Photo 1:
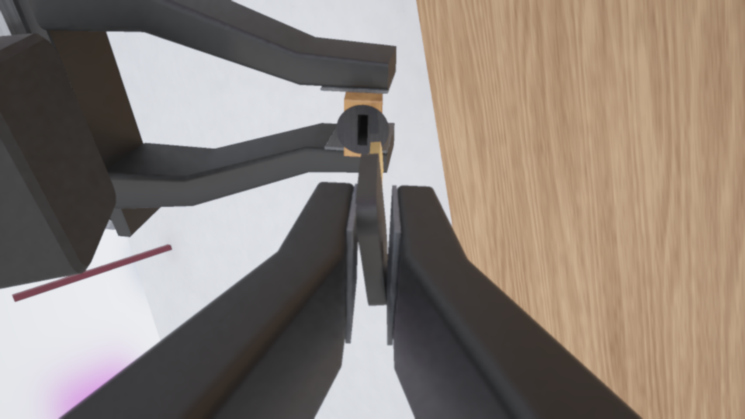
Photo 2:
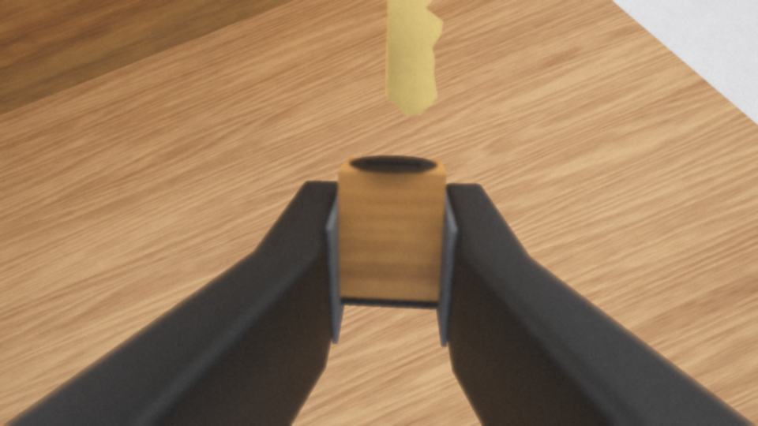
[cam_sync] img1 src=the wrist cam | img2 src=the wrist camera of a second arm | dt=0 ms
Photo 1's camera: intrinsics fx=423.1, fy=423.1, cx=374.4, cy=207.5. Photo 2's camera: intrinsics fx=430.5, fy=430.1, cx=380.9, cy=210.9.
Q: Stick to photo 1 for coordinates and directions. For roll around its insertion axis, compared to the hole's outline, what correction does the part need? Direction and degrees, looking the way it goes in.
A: Clockwise 8°
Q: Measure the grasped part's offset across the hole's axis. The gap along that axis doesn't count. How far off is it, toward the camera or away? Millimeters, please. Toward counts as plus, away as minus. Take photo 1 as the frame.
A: -2.6 mm
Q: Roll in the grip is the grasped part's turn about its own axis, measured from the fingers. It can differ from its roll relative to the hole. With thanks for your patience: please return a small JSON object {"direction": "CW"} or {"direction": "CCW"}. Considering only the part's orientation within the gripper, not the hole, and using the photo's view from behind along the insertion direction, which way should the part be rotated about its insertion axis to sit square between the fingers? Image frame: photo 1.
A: {"direction": "CW"}
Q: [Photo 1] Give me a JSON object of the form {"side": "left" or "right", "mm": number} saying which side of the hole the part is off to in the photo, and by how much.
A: {"side": "right", "mm": 4.5}
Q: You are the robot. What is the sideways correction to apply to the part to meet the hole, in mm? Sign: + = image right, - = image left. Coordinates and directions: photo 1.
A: -4.5 mm
